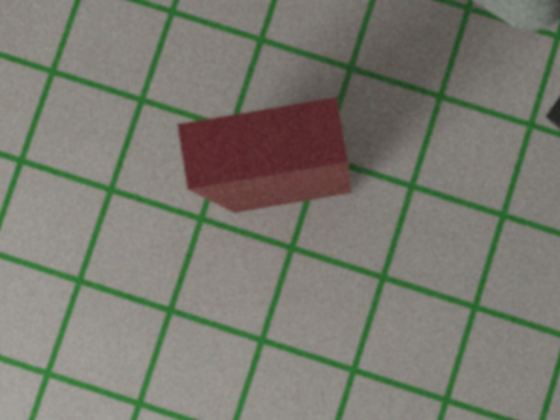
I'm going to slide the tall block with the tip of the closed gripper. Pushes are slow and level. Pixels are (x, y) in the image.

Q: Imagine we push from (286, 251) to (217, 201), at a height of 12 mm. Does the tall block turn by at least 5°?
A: Yes.
